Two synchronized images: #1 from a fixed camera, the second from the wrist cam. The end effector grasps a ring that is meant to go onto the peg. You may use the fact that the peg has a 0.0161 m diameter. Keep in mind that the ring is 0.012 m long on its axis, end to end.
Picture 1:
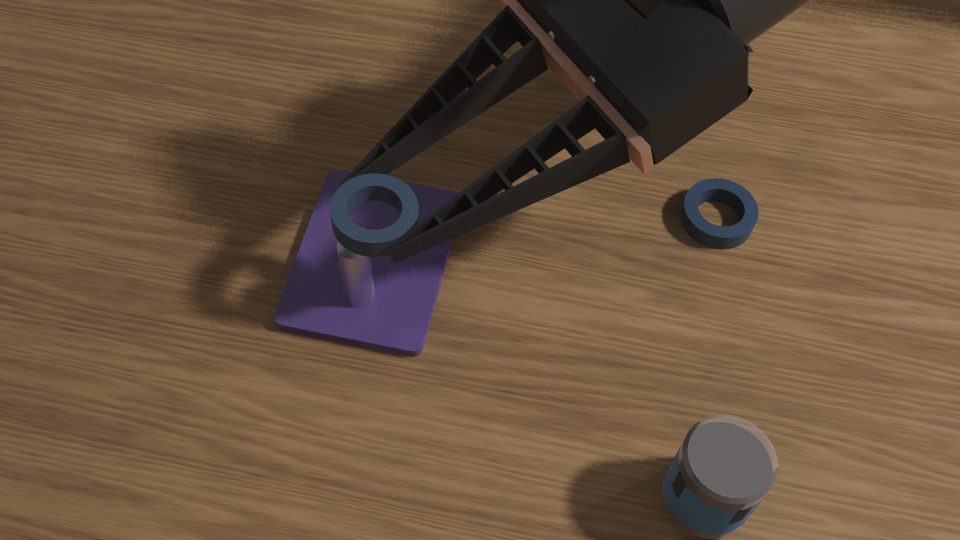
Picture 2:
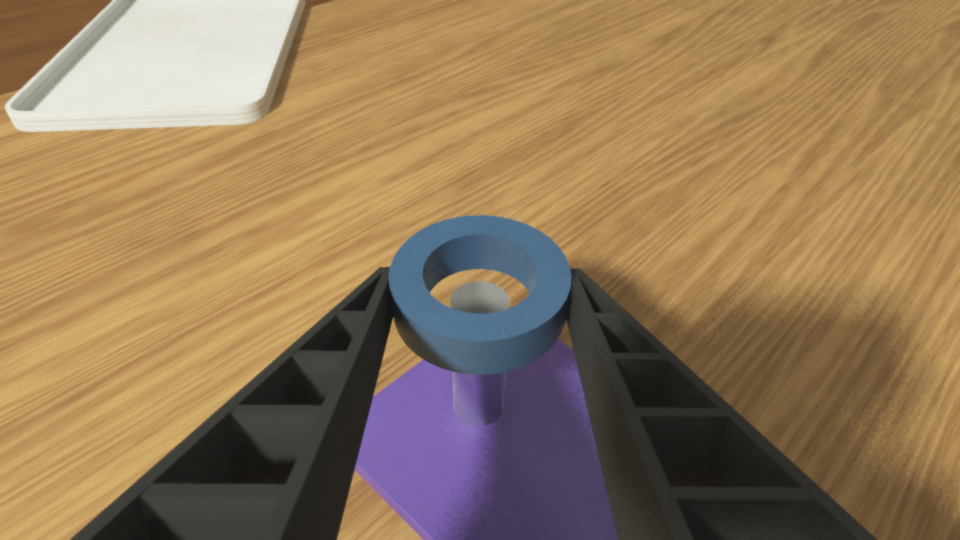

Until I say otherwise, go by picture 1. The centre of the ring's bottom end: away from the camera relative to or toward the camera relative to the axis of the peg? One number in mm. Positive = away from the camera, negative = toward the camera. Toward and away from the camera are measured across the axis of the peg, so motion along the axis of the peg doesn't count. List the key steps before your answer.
Picture 1: lower end at [375, 222], peg at [353, 245]
Picture 2: lower end at [479, 306], peg at [479, 301]
Let g be the gap along the axis, d the offset away from picture 1's camera, and s the offset to the right in picture 1
s ≈ 12.0 mm
In picture 1 it looks 10.2 mm out along the axis: 0.57 g + 0.82 d - 0.02 s = 10.2
In picture 2 it looks -1.3 mm out along the axis: 0.72 g - 0.27 d - 0.64 s = -1.3
Solving: g = 10.8 mm, d = 5.2 mm
So: 5.2
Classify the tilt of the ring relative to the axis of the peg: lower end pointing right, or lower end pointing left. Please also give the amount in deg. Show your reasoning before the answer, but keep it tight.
Lower end at [375, 222]
10 mm back along its center line: [374, 209]
If it were straight, that would be at [373, 209]
The difference has a component of 0.7 px right
At about 2.09 px/mm, that's 0.7 / 2.09 = 0.3 mm
Its top leans asin(0.3 / 10) = 2° that way, so its lower end points left
So: left, 2°
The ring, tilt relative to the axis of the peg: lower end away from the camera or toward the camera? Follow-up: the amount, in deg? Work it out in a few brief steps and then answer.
Lower end at [375, 222]
10 mm back along its center line: [374, 209]
If it were straight, that would be at [373, 209]
The difference has a component of 0.2 px away from the camera
At about 1.67 px/mm, that's 0.2 / 1.67 = 0.1 mm
Its top leans asin(0.1 / 10) = 1° that way, so its lower end points toward the camera
So: toward, 1°
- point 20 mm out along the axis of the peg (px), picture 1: [349, 222]
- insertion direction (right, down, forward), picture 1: [-0.03, 0.55, 0.84]
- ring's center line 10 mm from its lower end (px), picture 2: [480, 276]
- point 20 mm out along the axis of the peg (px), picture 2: [480, 243]
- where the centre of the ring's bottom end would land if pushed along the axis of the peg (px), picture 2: [479, 336]
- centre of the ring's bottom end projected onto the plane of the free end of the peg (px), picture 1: [376, 234]
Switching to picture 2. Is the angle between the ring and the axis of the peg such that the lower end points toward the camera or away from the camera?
away
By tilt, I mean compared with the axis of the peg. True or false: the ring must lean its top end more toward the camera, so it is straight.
False
